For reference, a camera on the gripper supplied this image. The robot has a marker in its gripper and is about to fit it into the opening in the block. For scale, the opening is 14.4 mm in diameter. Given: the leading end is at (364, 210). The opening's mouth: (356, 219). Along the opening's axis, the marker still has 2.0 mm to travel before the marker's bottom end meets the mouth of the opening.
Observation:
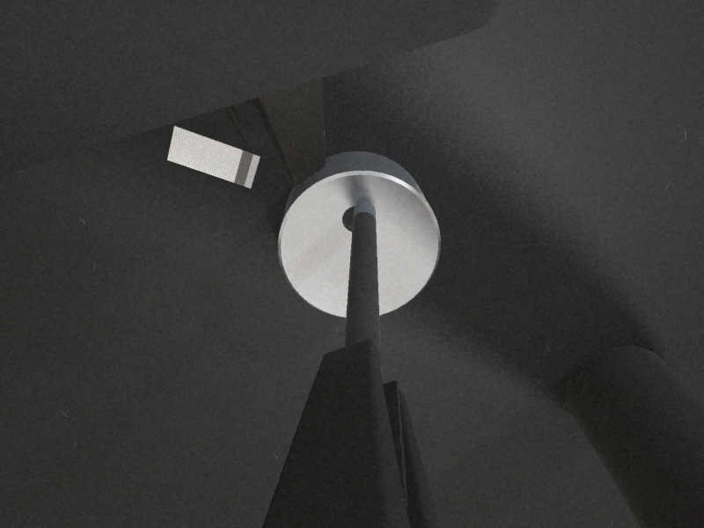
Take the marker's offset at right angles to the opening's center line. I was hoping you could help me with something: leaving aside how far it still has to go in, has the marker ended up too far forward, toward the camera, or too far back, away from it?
forward

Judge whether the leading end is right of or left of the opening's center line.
Right

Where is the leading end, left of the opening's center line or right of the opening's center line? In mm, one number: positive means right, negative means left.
4.9

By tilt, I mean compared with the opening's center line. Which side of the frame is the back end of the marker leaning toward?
Left

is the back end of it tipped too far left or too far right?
left

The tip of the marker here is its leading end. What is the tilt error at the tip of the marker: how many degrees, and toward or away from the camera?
2° toward the camera

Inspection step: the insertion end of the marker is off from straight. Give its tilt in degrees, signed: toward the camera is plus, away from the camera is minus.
2°

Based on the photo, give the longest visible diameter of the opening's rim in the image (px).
28

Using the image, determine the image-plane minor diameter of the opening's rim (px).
26

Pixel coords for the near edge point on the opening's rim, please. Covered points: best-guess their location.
(354, 206)

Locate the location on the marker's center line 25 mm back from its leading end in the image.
(364, 231)

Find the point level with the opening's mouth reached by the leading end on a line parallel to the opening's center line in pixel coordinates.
(364, 209)
